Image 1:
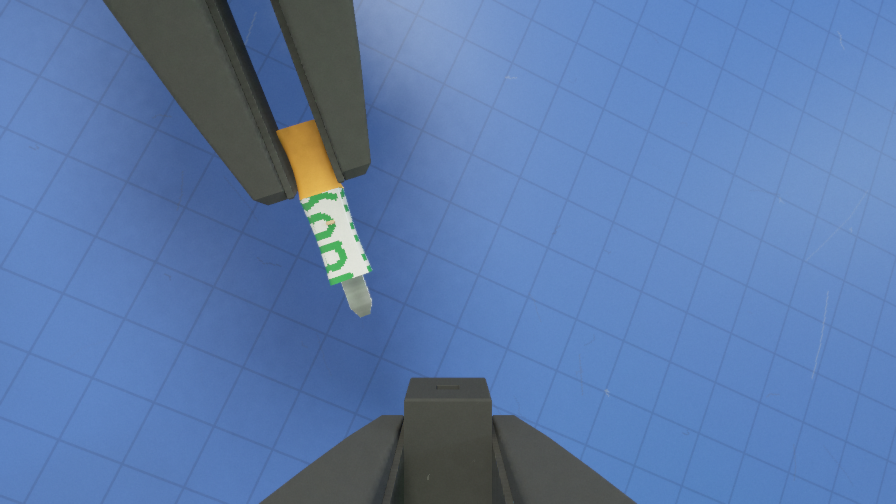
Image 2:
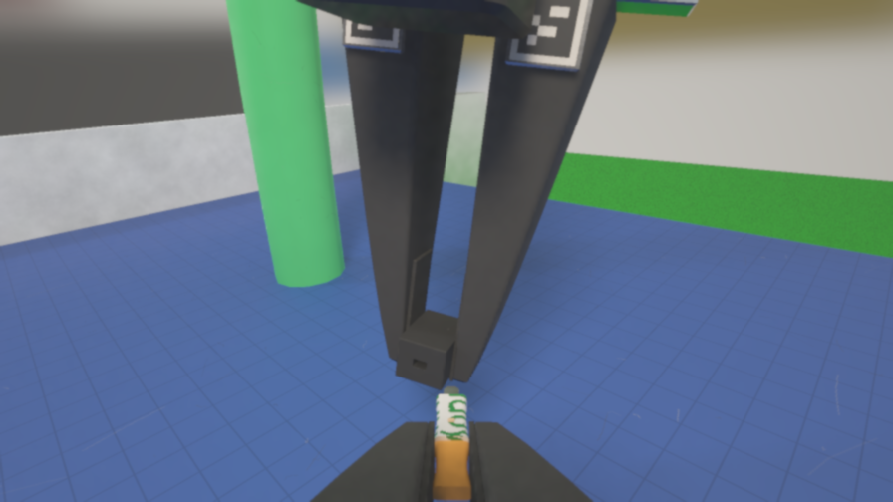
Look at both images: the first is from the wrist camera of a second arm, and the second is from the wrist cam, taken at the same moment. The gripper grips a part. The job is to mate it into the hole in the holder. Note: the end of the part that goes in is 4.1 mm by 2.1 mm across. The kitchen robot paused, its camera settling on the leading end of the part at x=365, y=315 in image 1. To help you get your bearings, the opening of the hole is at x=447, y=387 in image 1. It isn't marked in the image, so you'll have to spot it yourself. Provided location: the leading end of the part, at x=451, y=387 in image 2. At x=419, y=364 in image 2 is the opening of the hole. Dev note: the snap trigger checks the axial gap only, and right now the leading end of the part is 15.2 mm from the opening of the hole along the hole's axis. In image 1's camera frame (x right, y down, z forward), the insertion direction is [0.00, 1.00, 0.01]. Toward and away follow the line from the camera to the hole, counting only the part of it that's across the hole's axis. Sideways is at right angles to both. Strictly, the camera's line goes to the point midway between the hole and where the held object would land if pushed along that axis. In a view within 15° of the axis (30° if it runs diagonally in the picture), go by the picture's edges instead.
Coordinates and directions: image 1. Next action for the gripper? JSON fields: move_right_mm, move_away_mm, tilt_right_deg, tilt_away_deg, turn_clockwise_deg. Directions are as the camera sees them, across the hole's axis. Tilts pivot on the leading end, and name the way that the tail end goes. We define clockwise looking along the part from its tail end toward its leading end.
{"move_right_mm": 15.7, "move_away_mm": 4.9, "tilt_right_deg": 19, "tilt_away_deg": 1, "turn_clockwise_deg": 8}
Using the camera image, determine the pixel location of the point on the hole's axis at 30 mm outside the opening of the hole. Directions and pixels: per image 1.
x=447, y=235
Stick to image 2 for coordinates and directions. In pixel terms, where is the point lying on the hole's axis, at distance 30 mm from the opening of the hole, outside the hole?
x=373, y=421
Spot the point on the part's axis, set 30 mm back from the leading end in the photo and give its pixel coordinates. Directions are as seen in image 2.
x=451, y=470
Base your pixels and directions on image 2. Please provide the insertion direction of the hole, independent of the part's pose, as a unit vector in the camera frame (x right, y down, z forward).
[0.34, -0.25, 0.91]
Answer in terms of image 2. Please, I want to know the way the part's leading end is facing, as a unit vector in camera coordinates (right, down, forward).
[0.01, -0.27, 0.96]
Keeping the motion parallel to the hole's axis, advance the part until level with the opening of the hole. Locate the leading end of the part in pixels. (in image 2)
x=468, y=361
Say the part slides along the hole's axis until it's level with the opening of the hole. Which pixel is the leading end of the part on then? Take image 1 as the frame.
x=365, y=397
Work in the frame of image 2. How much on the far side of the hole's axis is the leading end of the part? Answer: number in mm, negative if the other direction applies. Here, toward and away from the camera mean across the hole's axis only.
-11.8
